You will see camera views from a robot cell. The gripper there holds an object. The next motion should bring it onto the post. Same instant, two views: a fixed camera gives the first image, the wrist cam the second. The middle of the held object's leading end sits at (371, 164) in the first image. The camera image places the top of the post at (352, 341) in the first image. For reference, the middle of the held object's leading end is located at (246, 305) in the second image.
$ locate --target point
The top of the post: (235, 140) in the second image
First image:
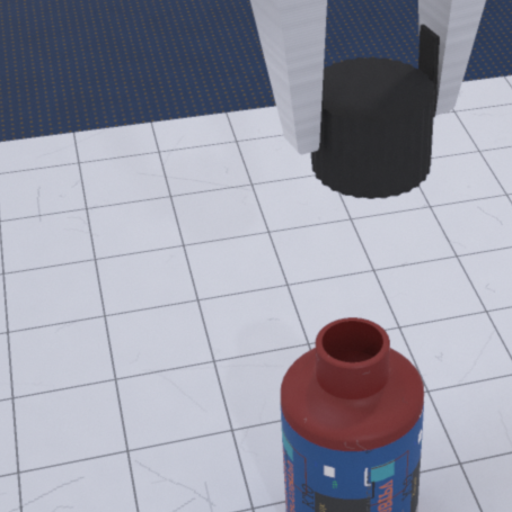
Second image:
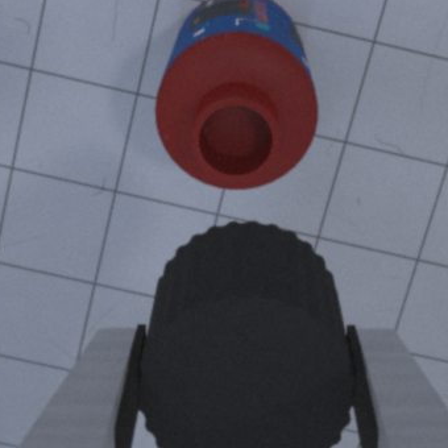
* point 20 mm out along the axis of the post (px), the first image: (352, 283)
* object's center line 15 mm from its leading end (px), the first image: (372, 107)
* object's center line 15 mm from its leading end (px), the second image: (246, 368)
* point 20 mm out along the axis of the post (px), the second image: (234, 177)
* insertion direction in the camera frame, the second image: [0.00, -0.21, 0.98]
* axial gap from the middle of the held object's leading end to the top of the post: 57.8 mm
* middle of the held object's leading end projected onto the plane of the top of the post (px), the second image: (246, 158)
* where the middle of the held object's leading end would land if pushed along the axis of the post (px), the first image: (368, 347)
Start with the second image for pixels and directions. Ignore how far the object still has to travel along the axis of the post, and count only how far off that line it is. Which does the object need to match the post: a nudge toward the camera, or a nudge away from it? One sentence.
It needs a nudge toward the camera.
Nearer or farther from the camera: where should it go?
nearer
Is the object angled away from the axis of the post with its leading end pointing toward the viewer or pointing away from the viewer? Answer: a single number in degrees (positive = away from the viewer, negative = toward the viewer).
0
